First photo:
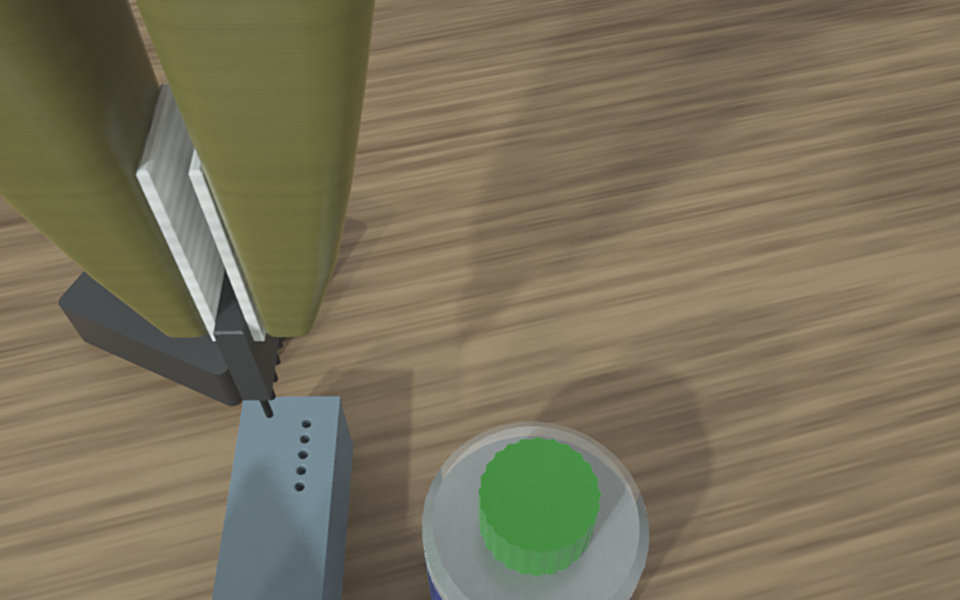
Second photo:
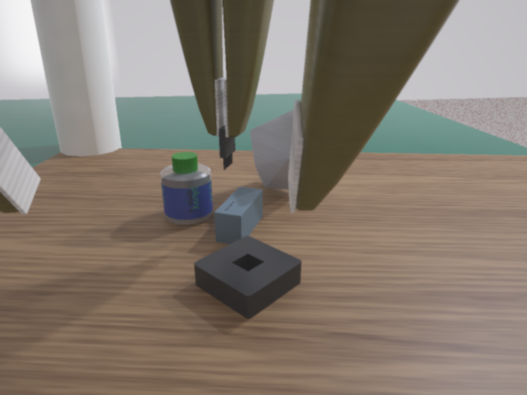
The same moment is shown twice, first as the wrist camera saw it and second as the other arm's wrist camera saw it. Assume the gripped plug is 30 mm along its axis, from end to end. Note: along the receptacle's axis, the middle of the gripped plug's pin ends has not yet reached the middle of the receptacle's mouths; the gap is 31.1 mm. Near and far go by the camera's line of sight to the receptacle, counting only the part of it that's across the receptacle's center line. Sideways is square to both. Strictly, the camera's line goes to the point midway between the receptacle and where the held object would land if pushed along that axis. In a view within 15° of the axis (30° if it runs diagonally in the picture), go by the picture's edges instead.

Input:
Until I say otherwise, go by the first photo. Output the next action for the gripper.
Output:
It's lined up and straight, so slide it straight in.
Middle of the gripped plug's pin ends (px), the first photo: [274, 379]
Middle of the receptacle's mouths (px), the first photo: [303, 454]
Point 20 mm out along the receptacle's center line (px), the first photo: [285, 408]
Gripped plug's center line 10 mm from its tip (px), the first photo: [263, 349]
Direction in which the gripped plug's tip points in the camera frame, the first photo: [0.00, 0.56, 0.83]
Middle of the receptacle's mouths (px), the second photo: [229, 206]
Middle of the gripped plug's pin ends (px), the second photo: [228, 166]
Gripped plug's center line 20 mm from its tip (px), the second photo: [227, 139]
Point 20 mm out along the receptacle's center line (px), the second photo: [228, 181]
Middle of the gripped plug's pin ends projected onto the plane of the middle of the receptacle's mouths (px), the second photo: [229, 205]
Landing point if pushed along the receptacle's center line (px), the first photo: [303, 454]
